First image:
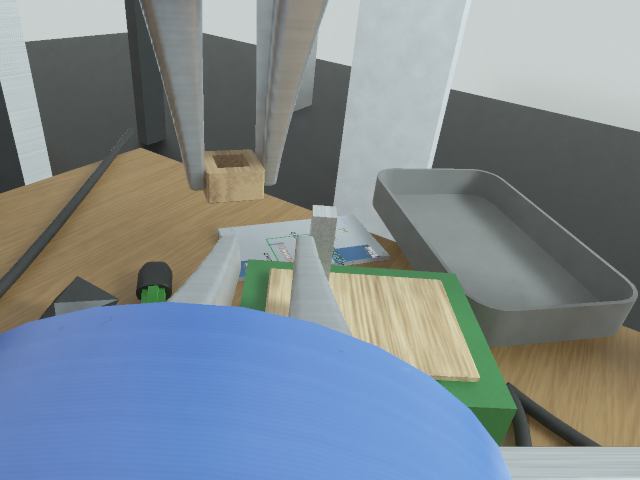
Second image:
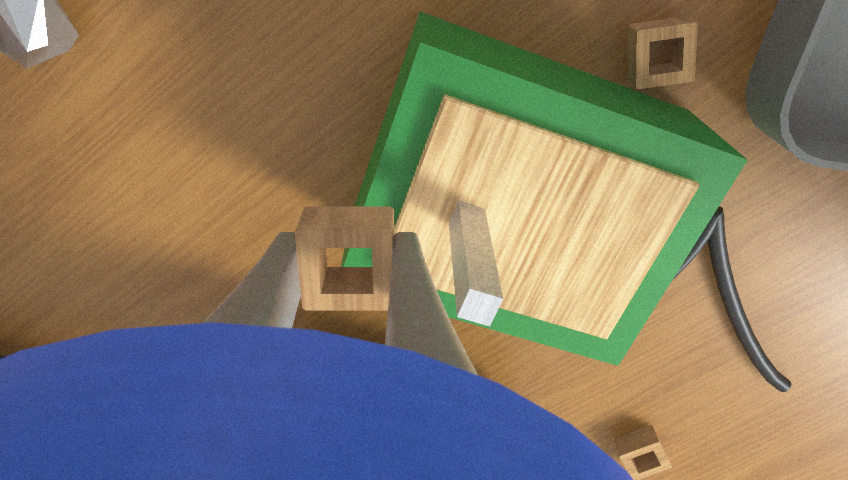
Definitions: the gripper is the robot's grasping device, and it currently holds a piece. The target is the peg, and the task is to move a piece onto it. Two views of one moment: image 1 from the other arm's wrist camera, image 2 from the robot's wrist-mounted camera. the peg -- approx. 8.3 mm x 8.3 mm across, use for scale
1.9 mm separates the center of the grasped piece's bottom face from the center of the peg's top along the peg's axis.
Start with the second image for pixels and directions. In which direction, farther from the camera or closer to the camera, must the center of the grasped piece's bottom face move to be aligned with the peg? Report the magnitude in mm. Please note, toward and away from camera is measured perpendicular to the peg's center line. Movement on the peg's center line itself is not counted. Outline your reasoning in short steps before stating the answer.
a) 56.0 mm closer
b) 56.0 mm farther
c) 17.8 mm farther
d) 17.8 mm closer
The second image: leading end at [350, 245], peg at [480, 307]
The first image: leading end at [230, 189], peg at [324, 211]
Let g be the gap along the axis, d the offset away from the second image's camera, and s the offset to the right in the second image
s ≈ -29.1 mm
In the second image it looks -17.1 mm out along the axis: 0.57 g + 0.81 d + 0.13 s = -17.1
In the first image it looks 3.6 mm out along the axis: 0.89 g - 0.42 d + 0.19 s = 3.6
Solving: g = 1.9 mm, d = -17.8 mm
So: c

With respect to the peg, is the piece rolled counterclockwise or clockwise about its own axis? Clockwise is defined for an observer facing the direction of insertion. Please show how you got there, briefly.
Across its leading end, its midline runs from [306, 245] to [394, 245]
Matched to the peg, that would run from [307, 232] to [392, 258]
So it's rolled about 19° counterclockwise
So: counterclockwise

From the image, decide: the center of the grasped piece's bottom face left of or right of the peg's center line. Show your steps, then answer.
Leading end at [350, 245], peg at [480, 307]
Gap along the axis ≈ 1.9 mm
Pushed straight on, it lands at [351, 241]
Its miss has a component of 128.5 px left
Scale that way ≈ 4.42 px/mm
Offset = 128.5 / 4.42 = 29.1 mm
So: left
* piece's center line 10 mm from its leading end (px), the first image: [230, 163]
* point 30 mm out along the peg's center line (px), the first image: [335, 127]
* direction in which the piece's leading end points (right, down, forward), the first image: [-0.10, 0.85, 0.52]
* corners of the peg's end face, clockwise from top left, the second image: [469, 288], [503, 298], [489, 326], [457, 317]
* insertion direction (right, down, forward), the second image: [-0.01, -0.48, 0.88]
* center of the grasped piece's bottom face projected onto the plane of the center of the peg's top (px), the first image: [230, 194]

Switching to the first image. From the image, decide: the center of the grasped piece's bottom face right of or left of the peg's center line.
left

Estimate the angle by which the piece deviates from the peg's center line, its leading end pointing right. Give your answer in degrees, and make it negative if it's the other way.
0
